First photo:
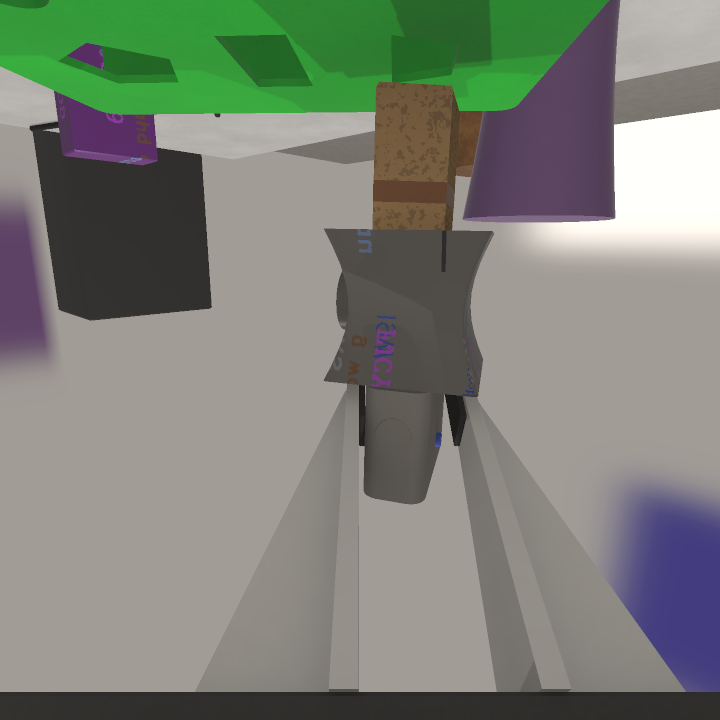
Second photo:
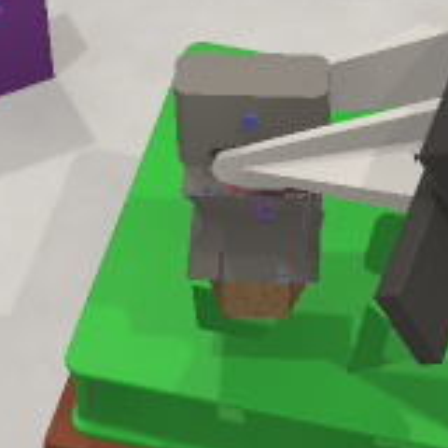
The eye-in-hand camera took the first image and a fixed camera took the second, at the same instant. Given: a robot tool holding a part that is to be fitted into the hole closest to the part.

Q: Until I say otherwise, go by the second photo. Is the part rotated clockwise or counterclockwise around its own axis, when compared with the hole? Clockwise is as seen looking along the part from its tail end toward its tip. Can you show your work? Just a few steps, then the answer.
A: Across its tip, its midline runs from (209, 296) to (305, 299)
Matched to the hole, that would run from (210, 289) to (303, 307)
So it's rolled about 12° counterclockwise
Answer: Counterclockwise

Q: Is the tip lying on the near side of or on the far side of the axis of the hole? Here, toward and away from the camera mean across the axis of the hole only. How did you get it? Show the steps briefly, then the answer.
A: The second photo: tip at (257, 298), hole at (235, 314)
The first photo: tip at (423, 99), hole at (423, 61)
Let g be the gap along the axis, d the offset away from the second photo's camera, and s the offset to the right in the second photo
s ≈ 5.4 mm
In the second photo it looks 3.8 mm out along the axis: 0.62 g + 0.79 d - 0.01 s = 3.8
In the first photo it looks 6.1 mm out along the axis: 0.95 g + 0.07 d - 0.31 s = 6.1
Solving: g = 8.3 mm, d = -1.6 mm
Answer: Near side

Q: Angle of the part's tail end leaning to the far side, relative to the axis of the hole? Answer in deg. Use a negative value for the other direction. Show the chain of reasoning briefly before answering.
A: Tip at (257, 298)
50 mm back along its center line: (253, 158)
If it were straight, that would be at (255, 160)
The difference has a component of 2.1 px to the far side
At about 3.3 px/mm, that's 2.1 / 3.3 = 0.6 mm
Its tail end leans asin(0.6 / 50) = 1° that way, so its tip points to the near side
Answer: +1

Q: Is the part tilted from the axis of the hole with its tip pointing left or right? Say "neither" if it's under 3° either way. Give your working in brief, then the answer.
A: Tip at (257, 298)
50 mm back along its center line: (253, 158)
If it were straight, that would be at (255, 160)
The difference has a component of 1.3 px left
At about 4.42 px/mm, that's 1.3 / 4.42 = 0.3 mm
Its tail end leans asin(0.3 / 50) = 0° that way
Answer: neither
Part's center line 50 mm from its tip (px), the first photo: (411, 351)
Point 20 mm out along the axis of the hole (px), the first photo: (419, 168)
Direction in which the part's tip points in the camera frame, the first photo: [0.02, -0.97, -0.25]
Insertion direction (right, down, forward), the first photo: [0.01, -0.97, -0.24]
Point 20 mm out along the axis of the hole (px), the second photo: (234, 262)
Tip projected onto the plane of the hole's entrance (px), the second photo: (257, 319)
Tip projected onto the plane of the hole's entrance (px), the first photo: (425, 50)
